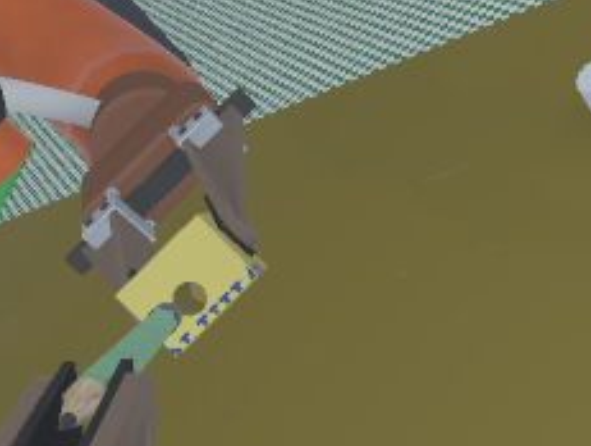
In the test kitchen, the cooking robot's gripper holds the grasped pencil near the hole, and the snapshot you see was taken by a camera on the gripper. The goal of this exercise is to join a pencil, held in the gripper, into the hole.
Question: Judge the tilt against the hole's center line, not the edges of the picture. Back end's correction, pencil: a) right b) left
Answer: b
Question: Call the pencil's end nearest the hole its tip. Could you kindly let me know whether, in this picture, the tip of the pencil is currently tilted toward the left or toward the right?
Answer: The tip is tilted toward the left.
